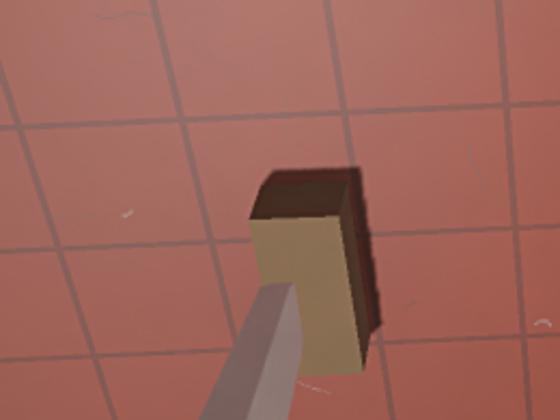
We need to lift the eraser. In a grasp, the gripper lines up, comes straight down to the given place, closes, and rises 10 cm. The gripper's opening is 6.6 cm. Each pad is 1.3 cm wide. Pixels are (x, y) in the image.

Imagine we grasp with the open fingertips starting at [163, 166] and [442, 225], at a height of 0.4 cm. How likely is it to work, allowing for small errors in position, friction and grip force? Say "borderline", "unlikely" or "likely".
borderline
